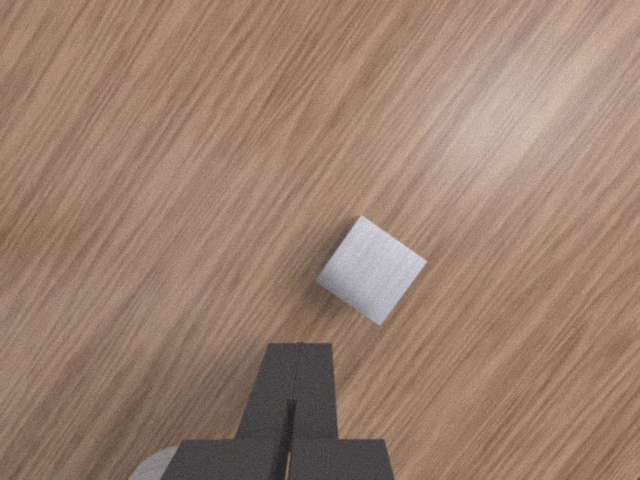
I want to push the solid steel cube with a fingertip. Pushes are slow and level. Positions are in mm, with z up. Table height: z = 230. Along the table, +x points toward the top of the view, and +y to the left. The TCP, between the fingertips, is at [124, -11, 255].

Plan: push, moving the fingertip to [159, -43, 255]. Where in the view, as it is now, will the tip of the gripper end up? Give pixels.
[372, 286]

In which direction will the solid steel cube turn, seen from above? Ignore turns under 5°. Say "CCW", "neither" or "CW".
CCW

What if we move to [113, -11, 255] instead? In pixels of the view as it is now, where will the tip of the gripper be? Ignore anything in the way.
[301, 386]

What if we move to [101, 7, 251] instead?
[261, 406]

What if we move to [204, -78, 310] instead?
[559, 152]
